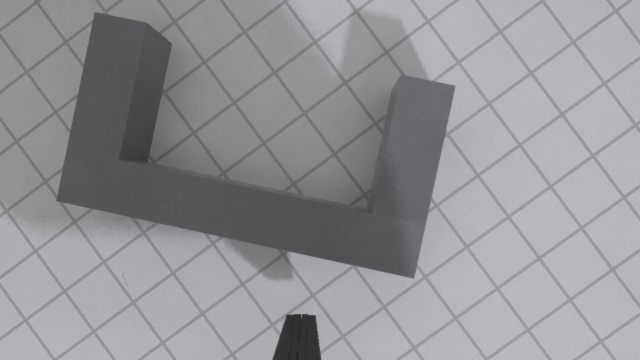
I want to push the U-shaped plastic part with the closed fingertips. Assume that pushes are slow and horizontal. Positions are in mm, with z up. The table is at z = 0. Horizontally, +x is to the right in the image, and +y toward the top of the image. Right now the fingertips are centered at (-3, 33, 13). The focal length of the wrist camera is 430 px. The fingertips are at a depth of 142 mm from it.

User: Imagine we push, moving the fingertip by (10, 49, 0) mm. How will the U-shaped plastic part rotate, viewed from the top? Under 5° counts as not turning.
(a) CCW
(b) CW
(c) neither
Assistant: a

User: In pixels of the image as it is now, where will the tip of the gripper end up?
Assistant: (331, 175)

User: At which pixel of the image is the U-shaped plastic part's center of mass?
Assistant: (253, 172)

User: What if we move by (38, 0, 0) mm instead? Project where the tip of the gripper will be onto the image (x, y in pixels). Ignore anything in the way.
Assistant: (417, 323)

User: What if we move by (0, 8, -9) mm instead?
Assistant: (303, 290)

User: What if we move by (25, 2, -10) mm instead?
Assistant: (373, 306)

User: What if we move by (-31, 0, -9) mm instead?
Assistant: (214, 313)

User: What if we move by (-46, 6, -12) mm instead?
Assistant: (177, 293)

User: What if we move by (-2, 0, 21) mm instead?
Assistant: (290, 347)
